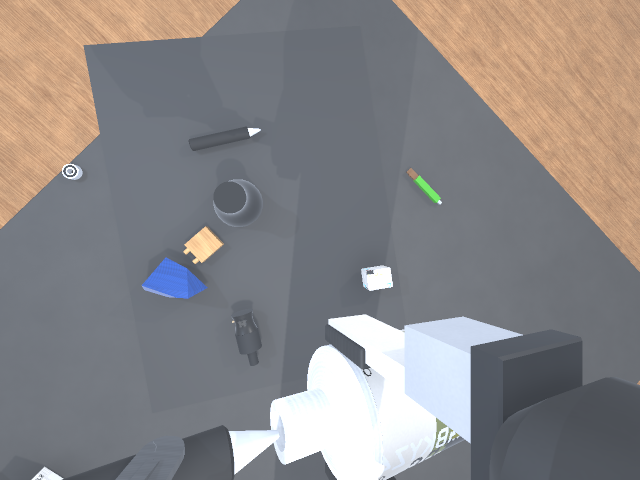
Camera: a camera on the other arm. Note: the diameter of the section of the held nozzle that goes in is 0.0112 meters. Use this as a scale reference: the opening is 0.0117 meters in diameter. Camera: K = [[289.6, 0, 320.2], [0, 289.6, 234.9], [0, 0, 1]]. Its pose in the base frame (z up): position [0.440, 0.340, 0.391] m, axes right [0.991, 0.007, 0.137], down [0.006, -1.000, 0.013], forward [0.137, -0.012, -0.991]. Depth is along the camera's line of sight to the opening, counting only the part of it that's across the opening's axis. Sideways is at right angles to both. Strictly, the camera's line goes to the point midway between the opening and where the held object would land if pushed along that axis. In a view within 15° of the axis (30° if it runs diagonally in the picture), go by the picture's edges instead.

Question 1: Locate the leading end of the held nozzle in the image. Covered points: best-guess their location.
[277, 434]

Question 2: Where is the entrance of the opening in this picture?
[278, 430]

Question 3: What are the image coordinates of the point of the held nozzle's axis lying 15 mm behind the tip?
[230, 452]

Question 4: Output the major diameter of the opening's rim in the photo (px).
42

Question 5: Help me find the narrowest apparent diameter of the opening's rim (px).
10

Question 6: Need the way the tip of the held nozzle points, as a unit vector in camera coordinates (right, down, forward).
[0.87, -0.02, 0.50]

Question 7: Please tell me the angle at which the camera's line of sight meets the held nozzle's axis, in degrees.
73

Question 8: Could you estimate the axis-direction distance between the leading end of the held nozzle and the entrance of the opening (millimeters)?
1.0

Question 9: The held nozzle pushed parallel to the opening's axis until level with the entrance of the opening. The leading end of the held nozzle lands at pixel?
[280, 433]

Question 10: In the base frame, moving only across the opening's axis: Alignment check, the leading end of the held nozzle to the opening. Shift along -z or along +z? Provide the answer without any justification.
-z

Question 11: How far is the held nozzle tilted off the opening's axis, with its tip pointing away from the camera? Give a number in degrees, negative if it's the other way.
1

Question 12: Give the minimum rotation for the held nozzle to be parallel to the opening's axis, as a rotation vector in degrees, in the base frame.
[0, -2, -1]

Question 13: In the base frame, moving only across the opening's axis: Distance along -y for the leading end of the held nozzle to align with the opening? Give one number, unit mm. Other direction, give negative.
0.5

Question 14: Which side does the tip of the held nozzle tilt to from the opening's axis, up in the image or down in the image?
Up

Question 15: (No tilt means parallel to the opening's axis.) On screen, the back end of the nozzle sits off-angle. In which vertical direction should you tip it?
Up

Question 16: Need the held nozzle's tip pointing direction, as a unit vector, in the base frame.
[0.93, 0.02, -0.38]

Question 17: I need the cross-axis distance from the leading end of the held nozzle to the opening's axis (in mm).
2.0
